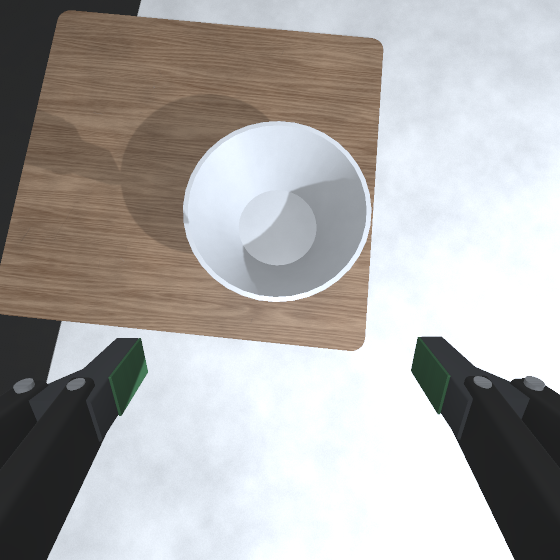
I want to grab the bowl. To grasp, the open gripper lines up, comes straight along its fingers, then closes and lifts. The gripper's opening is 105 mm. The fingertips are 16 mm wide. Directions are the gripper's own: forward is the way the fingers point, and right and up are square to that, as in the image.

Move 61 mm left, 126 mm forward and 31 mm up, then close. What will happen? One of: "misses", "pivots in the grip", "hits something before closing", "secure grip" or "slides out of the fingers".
pivots in the grip

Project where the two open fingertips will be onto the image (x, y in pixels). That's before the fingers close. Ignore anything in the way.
[125, 217] and [267, 216]

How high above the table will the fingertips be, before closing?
43 mm

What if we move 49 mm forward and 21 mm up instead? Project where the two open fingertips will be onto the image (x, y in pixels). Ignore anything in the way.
[177, 263] and [381, 262]

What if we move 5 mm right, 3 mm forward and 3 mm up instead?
[160, 343] and [424, 341]

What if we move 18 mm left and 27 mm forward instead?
[130, 320] and [352, 319]

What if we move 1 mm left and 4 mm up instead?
[139, 347] and [411, 345]
